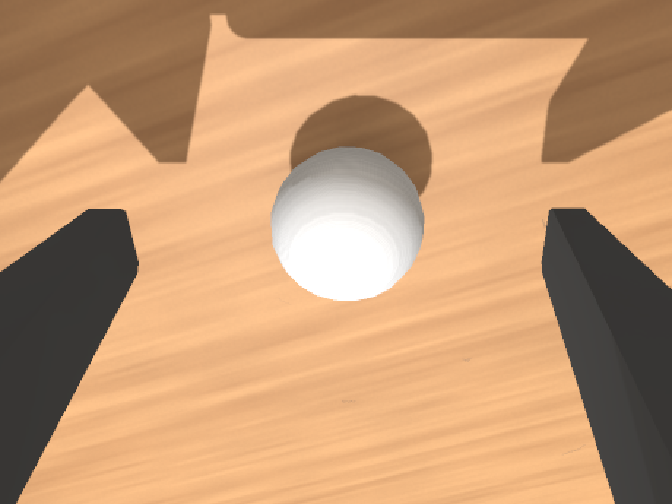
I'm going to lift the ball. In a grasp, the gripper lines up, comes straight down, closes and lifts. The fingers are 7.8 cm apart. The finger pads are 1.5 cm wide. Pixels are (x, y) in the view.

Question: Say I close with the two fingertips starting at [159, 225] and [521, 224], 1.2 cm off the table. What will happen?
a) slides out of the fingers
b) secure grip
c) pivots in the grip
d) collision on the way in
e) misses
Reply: b
